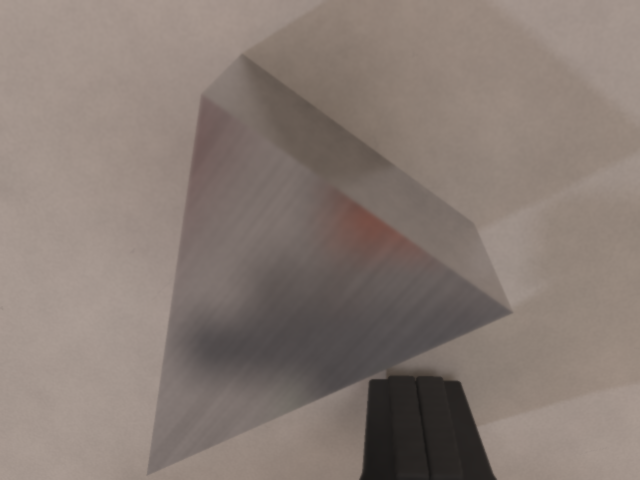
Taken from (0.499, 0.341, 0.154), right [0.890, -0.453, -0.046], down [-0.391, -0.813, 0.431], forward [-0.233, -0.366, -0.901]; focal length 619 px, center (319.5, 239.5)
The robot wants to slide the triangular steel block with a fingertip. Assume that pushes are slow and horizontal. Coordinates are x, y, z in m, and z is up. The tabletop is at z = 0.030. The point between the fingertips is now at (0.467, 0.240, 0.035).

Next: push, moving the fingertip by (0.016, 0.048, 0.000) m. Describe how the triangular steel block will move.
It slides, and turns counterclockwise by about 30° (seen from above).
